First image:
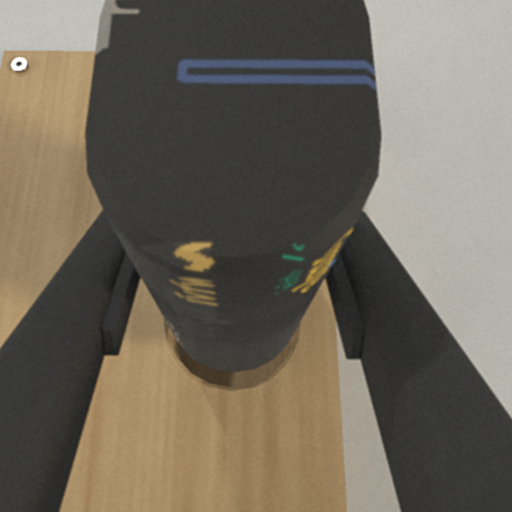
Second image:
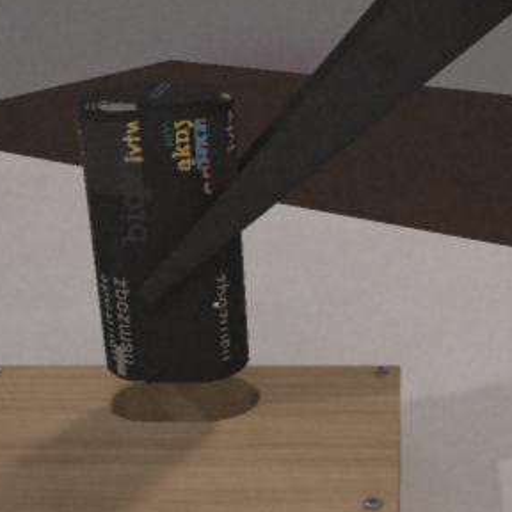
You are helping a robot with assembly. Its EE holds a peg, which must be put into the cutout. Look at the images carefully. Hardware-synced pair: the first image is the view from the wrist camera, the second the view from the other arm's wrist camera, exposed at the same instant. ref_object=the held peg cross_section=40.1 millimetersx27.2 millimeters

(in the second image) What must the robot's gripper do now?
It's lined up and straight, so slide it straight in.

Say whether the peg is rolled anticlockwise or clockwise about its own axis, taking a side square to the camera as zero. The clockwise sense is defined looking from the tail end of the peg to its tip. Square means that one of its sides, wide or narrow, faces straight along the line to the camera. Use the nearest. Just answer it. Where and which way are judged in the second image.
clockwise
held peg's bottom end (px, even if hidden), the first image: (233, 275)
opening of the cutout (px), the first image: (232, 290)
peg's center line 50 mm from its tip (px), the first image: (233, 176)
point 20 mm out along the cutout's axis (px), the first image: (232, 266)
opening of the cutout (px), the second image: (183, 398)
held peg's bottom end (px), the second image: (178, 364)
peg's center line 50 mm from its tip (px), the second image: (162, 189)
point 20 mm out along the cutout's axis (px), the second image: (177, 332)
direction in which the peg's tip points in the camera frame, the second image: [0.04, 0.89, 0.45]
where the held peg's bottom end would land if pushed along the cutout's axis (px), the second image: (181, 397)
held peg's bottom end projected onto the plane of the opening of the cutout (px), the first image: (233, 287)
